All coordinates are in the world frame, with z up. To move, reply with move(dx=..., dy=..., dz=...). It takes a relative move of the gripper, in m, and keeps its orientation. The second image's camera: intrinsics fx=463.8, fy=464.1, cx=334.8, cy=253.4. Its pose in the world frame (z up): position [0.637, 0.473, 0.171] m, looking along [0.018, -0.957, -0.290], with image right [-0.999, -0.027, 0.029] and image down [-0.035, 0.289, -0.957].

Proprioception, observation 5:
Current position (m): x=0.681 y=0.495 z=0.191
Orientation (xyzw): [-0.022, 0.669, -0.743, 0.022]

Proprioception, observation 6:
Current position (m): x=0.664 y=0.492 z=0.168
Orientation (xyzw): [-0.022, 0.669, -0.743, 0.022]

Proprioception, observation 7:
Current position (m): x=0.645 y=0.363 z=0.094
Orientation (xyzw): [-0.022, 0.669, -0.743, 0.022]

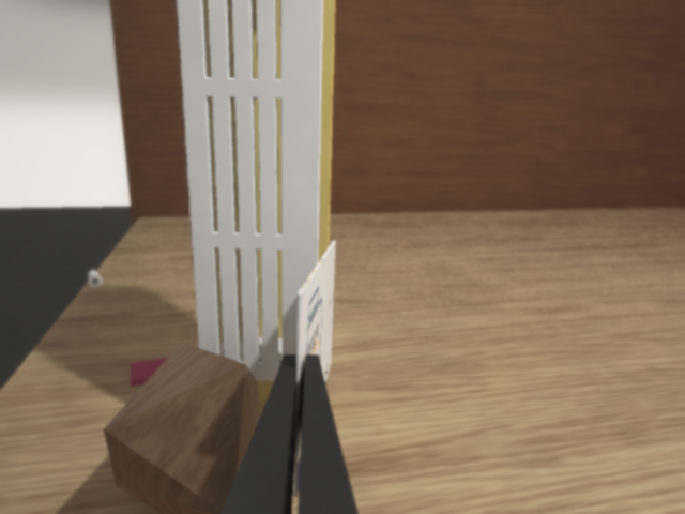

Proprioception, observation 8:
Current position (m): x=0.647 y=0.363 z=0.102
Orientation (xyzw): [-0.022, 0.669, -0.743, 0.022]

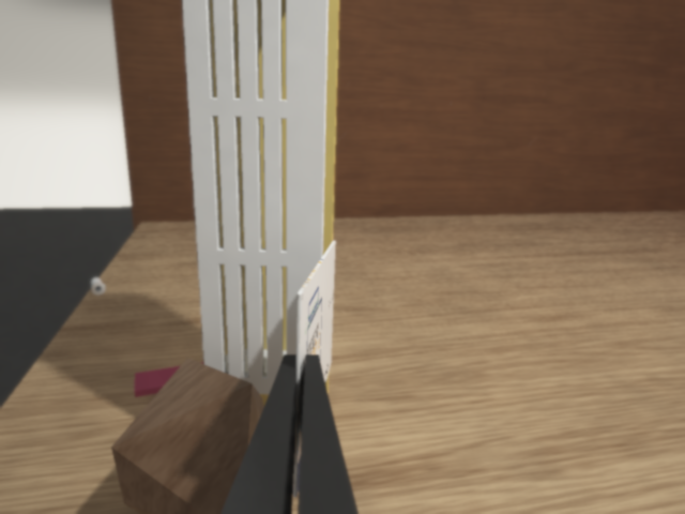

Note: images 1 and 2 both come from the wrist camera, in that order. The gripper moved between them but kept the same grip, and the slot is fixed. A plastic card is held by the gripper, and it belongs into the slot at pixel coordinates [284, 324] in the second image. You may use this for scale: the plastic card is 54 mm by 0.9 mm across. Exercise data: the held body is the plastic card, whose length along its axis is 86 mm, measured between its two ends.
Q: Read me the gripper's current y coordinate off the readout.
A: 0.363
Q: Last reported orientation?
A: [-0.022, 0.669, -0.743, 0.022]
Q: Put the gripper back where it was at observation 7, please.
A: move(dx=-0.002, dy=0.000, dz=-0.008)
